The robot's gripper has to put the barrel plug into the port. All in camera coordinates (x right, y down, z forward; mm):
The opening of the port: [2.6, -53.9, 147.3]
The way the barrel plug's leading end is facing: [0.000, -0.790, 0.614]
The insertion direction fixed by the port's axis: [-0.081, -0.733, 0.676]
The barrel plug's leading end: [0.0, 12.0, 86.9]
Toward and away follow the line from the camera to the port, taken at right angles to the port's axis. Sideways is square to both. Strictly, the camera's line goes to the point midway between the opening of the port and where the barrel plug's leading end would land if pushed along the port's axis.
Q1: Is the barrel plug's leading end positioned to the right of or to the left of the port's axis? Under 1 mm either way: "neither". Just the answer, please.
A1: Left
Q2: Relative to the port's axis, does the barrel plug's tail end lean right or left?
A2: Left
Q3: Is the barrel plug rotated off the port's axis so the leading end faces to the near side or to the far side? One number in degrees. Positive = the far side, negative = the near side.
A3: -4
